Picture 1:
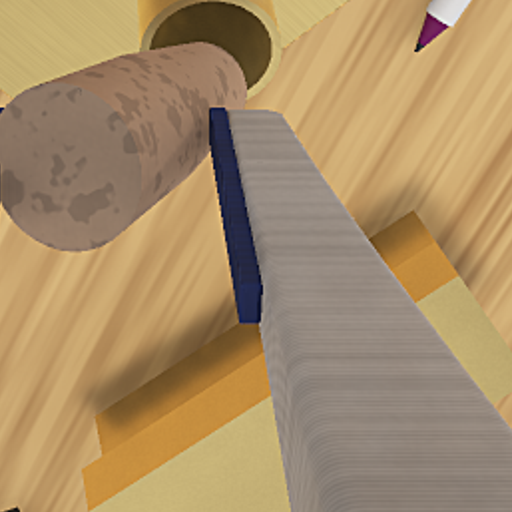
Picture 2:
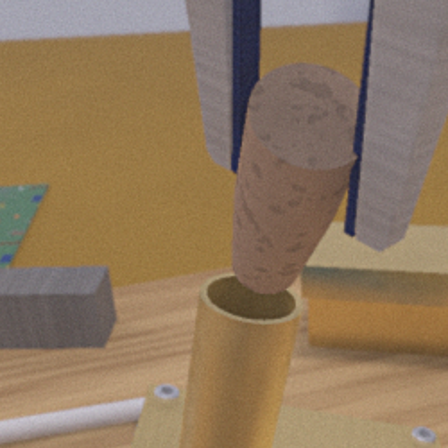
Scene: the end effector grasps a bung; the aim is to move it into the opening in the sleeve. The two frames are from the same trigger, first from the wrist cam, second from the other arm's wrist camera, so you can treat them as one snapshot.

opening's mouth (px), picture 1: (210, 52)
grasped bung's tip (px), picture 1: (202, 88)
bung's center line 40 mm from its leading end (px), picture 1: (72, 162)
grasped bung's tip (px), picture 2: (265, 263)
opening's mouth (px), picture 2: (251, 297)
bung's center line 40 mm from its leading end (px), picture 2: (308, 125)
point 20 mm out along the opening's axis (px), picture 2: (268, 200)
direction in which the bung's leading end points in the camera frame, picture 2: [-0.15, 0.31, 0.94]
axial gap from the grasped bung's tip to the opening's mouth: 8.1 mm
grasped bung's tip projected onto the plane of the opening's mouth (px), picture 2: (258, 300)
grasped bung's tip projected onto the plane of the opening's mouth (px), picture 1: (198, 54)

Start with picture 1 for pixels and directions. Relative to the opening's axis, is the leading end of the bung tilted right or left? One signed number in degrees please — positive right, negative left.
21

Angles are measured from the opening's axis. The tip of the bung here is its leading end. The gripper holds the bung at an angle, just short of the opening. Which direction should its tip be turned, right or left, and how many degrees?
Left, 21 degrees

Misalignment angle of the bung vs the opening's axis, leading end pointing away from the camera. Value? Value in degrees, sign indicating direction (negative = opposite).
28

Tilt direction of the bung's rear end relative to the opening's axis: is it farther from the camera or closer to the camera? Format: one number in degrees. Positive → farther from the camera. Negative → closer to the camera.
-28

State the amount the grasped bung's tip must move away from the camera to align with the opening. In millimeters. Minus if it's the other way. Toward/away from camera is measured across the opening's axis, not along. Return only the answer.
-0.1

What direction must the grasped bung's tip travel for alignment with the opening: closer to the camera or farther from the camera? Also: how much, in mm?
closer, 0.1 mm

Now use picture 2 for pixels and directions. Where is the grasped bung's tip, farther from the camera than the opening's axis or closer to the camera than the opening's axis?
closer

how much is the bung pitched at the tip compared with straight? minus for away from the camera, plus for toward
-34°

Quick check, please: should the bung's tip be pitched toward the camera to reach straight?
Yes
